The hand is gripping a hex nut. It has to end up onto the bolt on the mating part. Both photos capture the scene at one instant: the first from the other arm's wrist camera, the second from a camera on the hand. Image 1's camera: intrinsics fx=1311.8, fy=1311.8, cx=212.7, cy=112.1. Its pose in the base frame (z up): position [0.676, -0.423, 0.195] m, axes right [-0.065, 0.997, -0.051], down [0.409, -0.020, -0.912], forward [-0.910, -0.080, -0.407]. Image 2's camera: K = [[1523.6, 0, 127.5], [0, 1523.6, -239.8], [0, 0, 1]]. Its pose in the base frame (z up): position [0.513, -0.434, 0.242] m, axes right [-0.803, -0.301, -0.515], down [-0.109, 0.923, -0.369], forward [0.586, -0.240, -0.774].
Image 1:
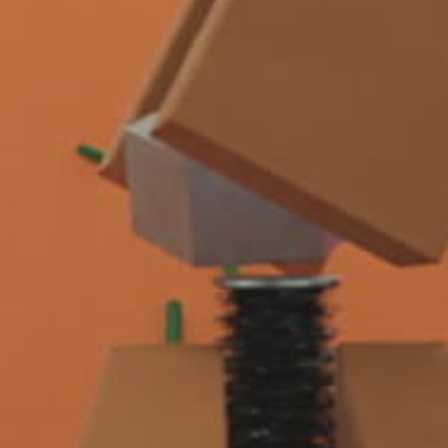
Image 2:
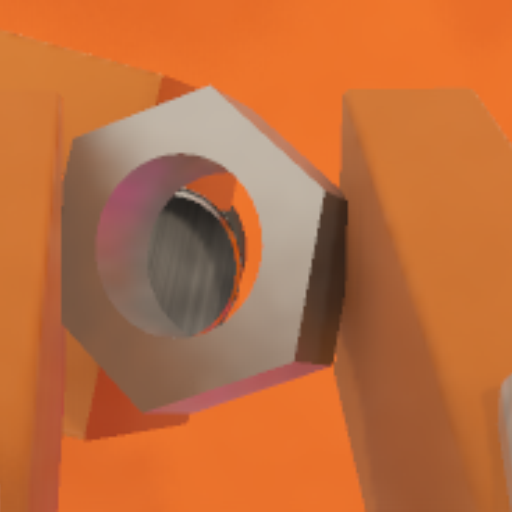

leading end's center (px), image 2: (224, 257)
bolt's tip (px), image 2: (166, 267)
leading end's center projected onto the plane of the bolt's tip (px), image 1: (253, 274)
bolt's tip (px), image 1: (276, 275)
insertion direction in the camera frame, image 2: [0.05, 0.27, 0.96]
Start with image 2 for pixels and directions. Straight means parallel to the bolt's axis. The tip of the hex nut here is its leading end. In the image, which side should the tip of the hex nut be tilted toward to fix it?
Left
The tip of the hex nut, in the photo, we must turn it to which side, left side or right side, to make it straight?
left
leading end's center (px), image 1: (252, 227)
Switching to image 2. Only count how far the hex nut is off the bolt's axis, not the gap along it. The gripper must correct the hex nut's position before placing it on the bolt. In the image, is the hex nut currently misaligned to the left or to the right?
To the right
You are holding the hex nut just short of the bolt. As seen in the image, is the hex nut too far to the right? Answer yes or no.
Yes
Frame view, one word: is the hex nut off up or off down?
up
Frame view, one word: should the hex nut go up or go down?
down
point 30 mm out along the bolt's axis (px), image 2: (154, 294)
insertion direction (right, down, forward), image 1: [0.01, 1.00, -0.10]
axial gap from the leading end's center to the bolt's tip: 4.3 mm
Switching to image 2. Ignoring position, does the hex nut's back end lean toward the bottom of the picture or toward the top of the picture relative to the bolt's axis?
up
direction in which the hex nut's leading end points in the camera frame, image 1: [0.06, 0.97, 0.25]
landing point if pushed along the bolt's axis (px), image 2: (223, 254)
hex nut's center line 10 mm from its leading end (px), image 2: (178, 244)
